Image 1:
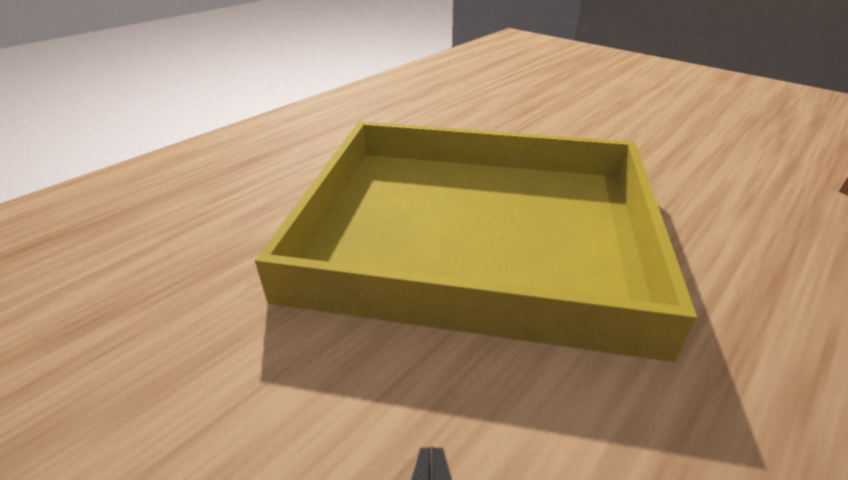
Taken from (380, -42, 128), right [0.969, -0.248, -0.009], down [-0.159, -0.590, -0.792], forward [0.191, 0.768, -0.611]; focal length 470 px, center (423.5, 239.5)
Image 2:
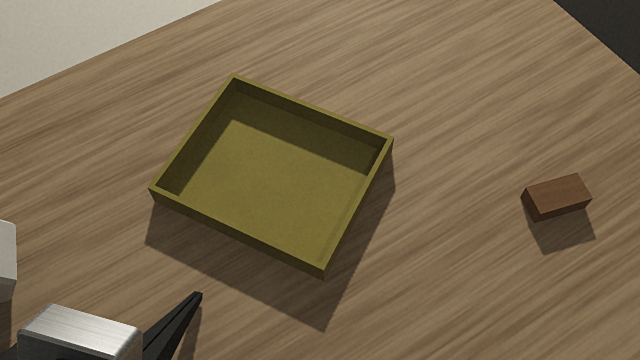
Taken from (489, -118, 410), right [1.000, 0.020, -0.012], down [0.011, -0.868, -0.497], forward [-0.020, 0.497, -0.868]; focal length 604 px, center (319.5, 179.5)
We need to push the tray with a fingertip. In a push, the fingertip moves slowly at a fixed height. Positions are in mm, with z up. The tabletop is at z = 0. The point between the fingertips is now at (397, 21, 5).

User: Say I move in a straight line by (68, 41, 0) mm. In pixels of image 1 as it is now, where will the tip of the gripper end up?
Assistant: (581, 302)

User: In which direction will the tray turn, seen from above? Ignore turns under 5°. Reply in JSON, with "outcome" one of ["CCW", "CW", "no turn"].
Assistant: {"outcome": "CCW"}

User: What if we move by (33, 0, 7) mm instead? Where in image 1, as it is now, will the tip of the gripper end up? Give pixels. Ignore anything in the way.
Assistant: (548, 412)

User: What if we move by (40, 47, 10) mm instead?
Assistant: (507, 285)

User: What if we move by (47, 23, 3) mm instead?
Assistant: (555, 346)

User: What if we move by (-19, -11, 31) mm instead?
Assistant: (357, 447)
